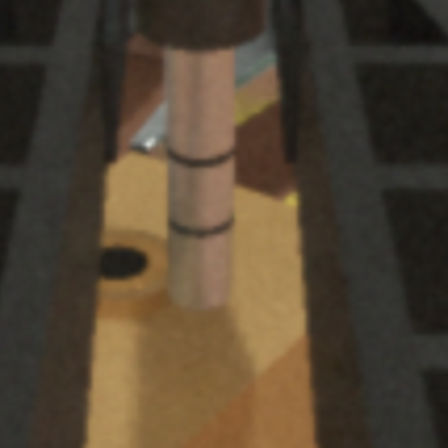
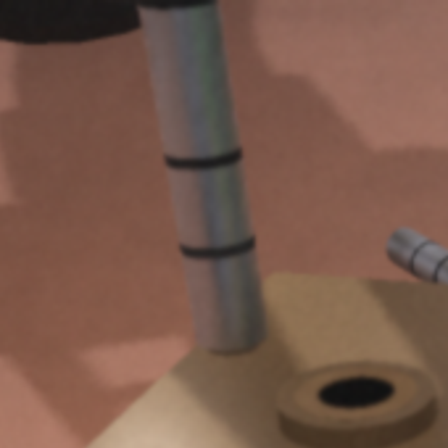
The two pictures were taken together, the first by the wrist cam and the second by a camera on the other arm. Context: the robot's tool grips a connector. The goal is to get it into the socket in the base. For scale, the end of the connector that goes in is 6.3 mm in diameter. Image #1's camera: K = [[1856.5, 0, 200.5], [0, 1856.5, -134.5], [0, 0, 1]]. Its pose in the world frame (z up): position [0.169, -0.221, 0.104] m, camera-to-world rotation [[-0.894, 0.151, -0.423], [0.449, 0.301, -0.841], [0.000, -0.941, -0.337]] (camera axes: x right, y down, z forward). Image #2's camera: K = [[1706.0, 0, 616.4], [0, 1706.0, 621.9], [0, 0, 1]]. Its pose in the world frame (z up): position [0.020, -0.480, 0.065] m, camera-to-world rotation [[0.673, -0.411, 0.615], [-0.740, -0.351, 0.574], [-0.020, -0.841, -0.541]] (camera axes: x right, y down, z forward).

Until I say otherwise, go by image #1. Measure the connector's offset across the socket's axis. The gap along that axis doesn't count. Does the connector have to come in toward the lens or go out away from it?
out

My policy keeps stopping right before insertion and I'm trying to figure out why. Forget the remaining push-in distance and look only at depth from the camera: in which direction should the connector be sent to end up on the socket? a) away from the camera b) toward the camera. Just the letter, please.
a

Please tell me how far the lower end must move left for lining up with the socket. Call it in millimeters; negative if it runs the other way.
8.2

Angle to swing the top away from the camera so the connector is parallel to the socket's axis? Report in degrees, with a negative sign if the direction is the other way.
2
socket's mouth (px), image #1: (117,263)
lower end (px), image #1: (199,298)
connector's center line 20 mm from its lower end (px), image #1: (200,117)
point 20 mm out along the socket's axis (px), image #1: (113,86)
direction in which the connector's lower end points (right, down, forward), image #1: [0.00, 0.93, 0.38]
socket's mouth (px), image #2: (356,392)
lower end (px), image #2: (234,347)
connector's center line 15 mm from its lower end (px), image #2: (207,177)
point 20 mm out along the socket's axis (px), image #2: (330,162)
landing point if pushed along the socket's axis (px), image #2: (237,367)
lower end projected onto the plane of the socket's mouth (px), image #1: (199,315)

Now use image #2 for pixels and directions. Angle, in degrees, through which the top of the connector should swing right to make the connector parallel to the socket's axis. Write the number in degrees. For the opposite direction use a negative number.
0
